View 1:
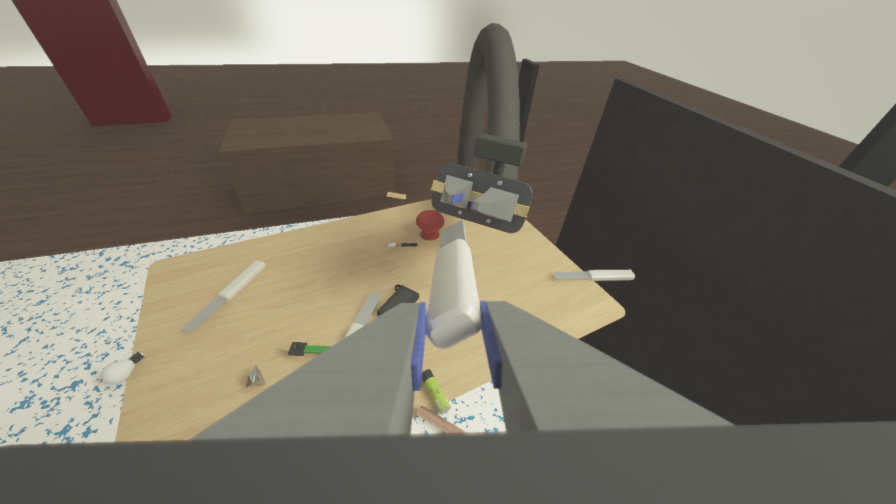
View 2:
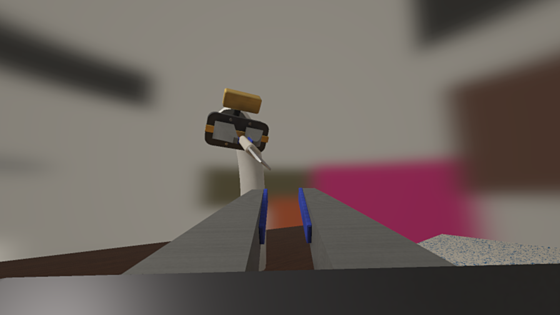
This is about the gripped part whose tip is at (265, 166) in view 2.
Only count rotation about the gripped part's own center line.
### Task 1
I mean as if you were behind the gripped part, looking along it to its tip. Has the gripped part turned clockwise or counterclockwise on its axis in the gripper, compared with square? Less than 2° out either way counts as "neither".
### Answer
Counterclockwise
